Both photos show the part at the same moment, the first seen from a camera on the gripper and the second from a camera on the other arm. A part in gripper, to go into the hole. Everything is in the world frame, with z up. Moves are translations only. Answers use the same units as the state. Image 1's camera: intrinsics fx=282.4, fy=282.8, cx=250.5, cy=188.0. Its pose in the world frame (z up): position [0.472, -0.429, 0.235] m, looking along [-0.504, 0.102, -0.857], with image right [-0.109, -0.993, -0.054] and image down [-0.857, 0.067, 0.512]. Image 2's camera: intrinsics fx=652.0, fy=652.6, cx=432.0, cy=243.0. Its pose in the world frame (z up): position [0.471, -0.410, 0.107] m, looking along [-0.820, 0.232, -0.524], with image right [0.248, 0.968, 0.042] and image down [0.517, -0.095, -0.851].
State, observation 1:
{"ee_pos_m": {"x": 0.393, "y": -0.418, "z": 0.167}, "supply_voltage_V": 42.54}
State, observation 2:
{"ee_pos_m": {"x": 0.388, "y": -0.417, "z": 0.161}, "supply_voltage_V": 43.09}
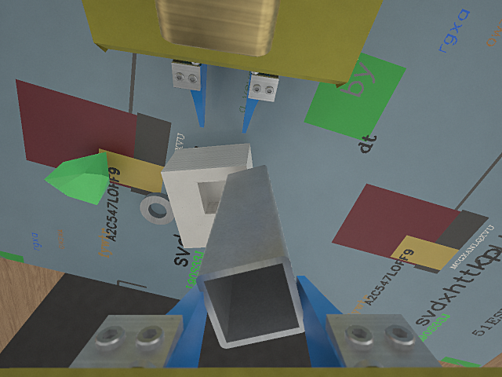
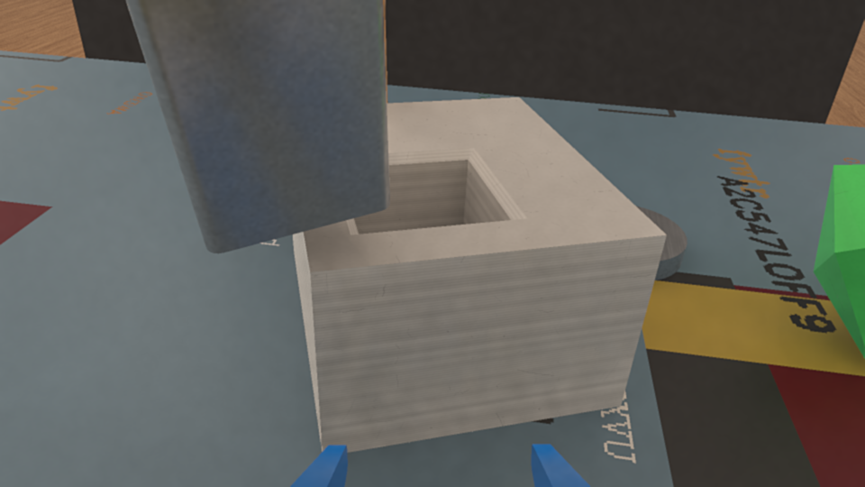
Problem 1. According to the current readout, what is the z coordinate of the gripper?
0.161
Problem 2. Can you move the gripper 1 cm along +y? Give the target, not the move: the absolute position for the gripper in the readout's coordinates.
{"x": 0.388, "y": -0.407, "z": 0.161}
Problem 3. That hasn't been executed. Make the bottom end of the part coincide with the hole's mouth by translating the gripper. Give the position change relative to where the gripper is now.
{"x": -0.015, "y": 0.028, "z": -0.012}
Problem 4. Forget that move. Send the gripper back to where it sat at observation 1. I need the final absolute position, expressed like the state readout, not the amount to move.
{"x": 0.393, "y": -0.418, "z": 0.167}
